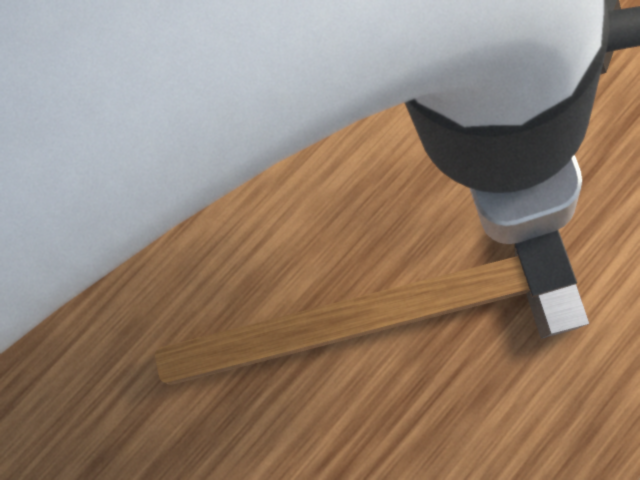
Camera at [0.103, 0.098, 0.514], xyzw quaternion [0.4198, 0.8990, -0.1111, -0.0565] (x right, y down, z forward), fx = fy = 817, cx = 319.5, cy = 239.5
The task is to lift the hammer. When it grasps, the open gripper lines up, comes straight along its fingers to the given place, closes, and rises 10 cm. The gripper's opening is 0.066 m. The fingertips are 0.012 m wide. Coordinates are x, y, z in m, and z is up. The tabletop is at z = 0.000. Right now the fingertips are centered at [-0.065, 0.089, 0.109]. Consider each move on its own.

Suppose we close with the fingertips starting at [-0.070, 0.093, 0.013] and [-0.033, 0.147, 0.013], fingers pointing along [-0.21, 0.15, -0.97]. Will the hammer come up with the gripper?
Yes

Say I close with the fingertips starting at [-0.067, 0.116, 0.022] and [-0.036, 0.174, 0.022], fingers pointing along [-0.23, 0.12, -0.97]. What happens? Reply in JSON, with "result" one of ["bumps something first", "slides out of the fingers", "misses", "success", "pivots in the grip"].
{"result": "slides out of the fingers"}

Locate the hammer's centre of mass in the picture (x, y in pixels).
[517, 280]

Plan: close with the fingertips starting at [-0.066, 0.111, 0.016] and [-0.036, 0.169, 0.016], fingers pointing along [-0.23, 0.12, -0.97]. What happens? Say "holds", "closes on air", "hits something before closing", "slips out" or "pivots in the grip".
holds
